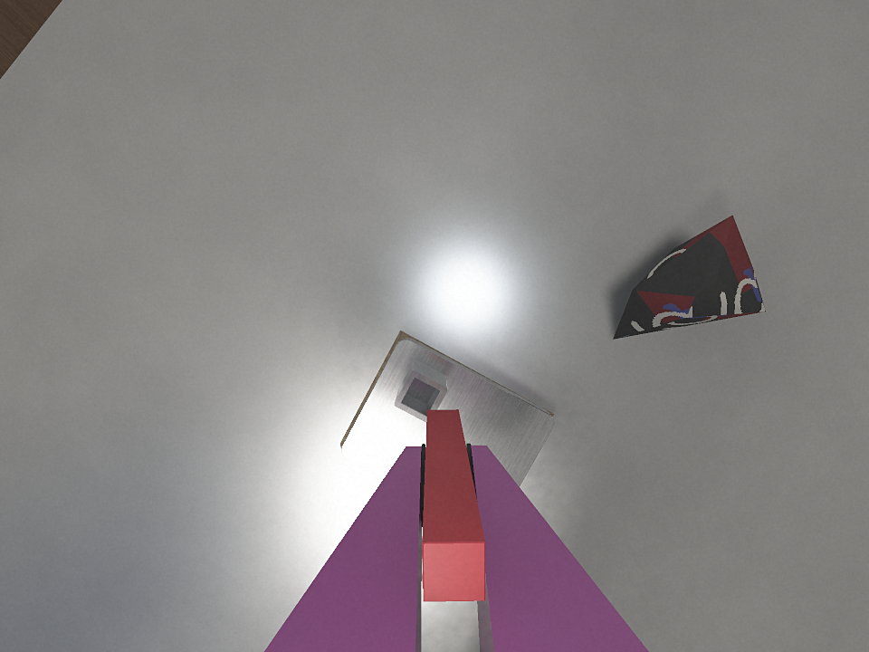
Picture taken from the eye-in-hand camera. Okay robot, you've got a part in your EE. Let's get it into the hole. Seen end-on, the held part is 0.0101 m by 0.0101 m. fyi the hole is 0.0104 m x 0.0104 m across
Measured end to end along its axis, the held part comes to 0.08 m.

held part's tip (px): (442, 425)
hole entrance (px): (420, 397)
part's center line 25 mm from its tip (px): (445, 452)
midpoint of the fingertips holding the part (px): (446, 454)
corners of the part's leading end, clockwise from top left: (427, 409), (458, 409), (458, 440), (427, 440)
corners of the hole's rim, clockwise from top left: (414, 377), (440, 391), (426, 416), (401, 402)
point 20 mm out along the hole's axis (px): (419, 412)
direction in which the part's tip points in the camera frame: [-0.01, -0.09, 1.00]
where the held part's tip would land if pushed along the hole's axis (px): (441, 408)
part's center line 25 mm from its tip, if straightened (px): (444, 452)
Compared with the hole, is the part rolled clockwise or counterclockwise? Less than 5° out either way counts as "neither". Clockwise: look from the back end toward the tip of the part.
counterclockwise
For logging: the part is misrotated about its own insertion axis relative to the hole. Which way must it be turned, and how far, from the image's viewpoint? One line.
clockwise 29 degrees
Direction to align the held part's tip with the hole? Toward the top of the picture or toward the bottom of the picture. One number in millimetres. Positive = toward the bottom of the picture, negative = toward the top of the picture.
-4.1
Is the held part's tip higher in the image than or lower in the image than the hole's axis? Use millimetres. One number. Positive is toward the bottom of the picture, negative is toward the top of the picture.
+4.1
